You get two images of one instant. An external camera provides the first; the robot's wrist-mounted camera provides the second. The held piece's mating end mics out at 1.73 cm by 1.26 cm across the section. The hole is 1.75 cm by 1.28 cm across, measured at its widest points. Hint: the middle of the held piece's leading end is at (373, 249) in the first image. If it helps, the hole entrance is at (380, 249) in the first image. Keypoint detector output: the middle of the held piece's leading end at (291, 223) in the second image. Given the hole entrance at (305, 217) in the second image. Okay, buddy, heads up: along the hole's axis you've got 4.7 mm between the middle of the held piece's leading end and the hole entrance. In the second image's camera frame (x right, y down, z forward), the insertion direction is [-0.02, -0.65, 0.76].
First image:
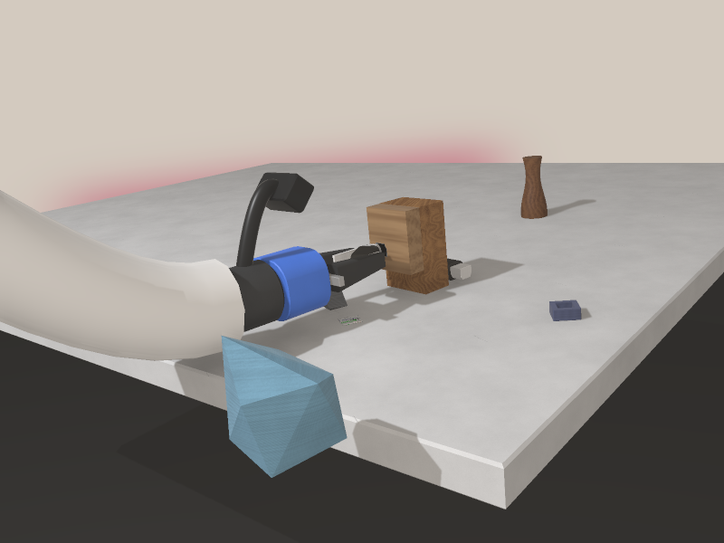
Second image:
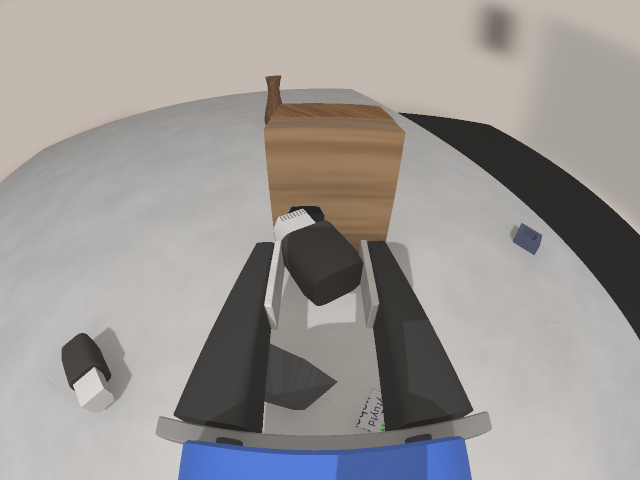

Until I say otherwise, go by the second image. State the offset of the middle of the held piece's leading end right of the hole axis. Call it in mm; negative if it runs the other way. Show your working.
Tip at (291, 223), hole at (305, 217)
Gap along the axis ≈ 4.7 mm
Pushed straight in, it lands at (292, 217)
Its miss has a component of 13.5 px left
Scale that way ≈ 2.15 px/mm
Offset = 13.5 / 2.15 = 6.3 mm
Answer: -6.3
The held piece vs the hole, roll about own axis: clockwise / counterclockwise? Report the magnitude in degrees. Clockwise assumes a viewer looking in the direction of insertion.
counterclockwise, 1 degree
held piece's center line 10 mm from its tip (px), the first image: (370, 252)
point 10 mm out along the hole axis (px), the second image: (304, 230)
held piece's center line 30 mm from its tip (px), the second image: (325, 267)
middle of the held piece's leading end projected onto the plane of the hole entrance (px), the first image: (376, 248)
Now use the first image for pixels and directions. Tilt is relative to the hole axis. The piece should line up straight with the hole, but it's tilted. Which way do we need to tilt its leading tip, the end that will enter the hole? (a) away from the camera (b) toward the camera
b
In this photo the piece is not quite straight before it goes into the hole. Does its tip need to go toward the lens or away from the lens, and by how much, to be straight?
Toward the lens, 28°
